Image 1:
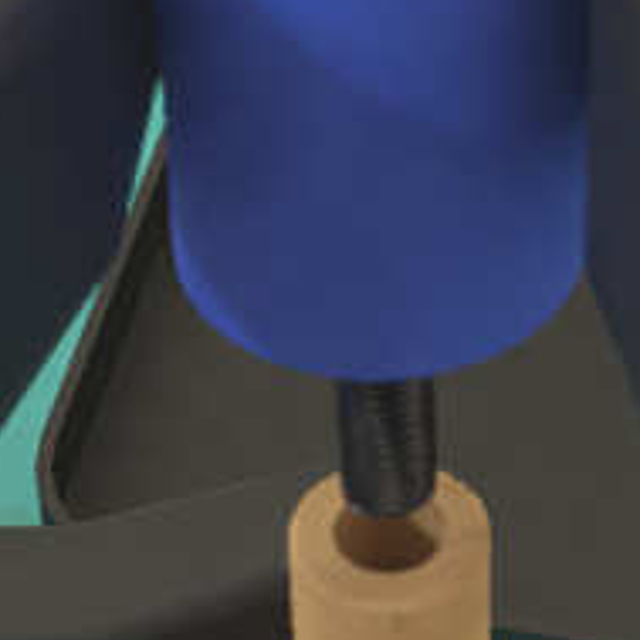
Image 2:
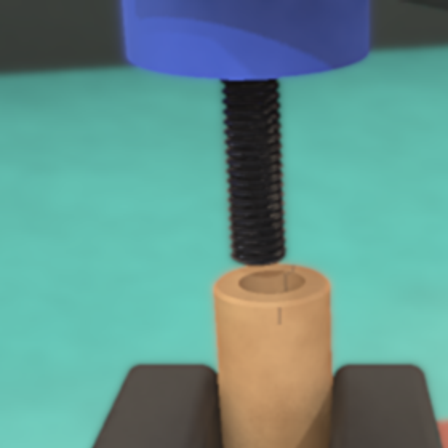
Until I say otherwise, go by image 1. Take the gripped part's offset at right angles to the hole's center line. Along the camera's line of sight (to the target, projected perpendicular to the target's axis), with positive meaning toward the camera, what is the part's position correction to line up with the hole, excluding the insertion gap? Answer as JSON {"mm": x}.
{"mm": 1.3}

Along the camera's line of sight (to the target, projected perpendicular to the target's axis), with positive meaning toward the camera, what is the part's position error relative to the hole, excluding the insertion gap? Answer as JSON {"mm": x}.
{"mm": -1.3}

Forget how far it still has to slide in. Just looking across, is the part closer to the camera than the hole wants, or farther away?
farther away
